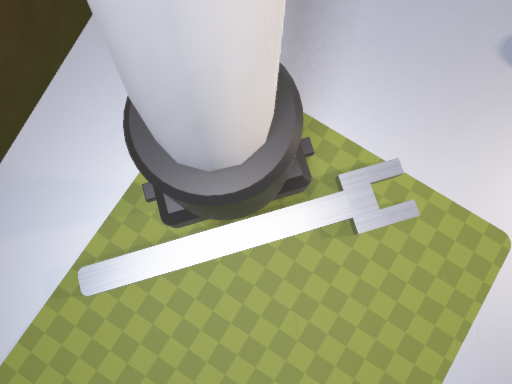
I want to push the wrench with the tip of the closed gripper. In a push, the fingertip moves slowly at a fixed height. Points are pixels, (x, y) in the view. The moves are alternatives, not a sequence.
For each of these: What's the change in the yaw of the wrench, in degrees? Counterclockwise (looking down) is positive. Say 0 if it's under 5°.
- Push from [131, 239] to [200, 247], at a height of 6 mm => 7
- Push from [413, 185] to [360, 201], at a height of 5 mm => 0
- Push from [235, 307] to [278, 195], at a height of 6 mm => 0
